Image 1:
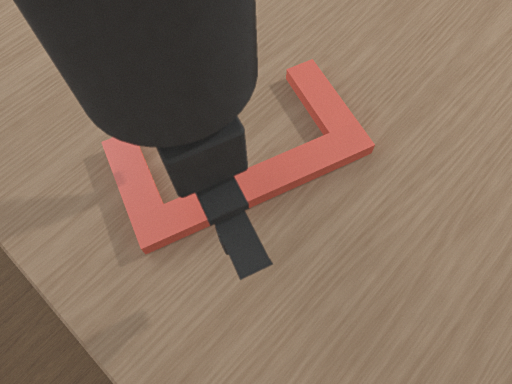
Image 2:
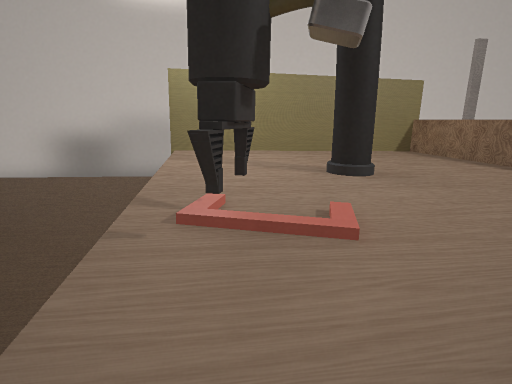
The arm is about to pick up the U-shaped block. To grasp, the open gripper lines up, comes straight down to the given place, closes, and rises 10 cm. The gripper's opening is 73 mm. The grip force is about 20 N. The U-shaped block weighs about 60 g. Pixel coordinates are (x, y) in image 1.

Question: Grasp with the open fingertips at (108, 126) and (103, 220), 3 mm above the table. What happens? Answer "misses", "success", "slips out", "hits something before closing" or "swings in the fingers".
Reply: slips out
